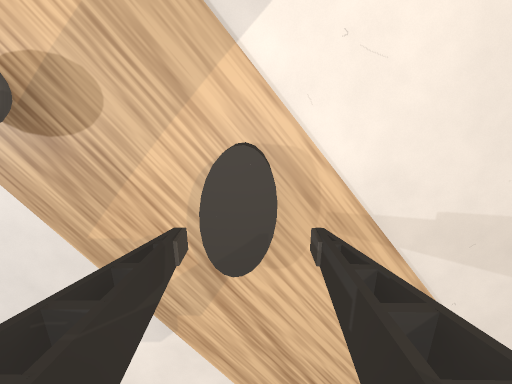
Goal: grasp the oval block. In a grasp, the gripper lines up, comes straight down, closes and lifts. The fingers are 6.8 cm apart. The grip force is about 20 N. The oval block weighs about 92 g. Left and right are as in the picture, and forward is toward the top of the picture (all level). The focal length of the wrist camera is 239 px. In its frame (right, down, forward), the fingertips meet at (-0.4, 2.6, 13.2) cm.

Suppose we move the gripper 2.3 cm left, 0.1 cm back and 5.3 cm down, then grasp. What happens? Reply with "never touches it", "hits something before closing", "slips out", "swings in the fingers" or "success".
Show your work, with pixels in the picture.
Open fingertips: (178, 207) and (266, 207)
Their height above the table: 1.0 cm
Way in: a finger hits the oval block at (267, 222).
Answer: hits something before closing
